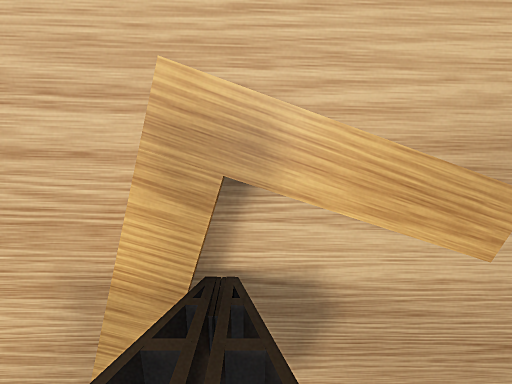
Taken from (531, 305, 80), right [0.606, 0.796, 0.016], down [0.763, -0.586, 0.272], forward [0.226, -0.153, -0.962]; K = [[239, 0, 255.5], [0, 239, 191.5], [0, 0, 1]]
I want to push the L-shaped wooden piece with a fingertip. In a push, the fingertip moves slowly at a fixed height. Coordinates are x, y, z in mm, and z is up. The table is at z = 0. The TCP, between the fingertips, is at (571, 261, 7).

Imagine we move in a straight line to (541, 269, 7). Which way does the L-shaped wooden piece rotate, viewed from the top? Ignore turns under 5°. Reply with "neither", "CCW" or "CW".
CW

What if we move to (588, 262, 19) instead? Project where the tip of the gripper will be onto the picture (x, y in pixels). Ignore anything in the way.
(252, 354)

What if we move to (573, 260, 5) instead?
(222, 296)

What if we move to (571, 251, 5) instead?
(200, 306)
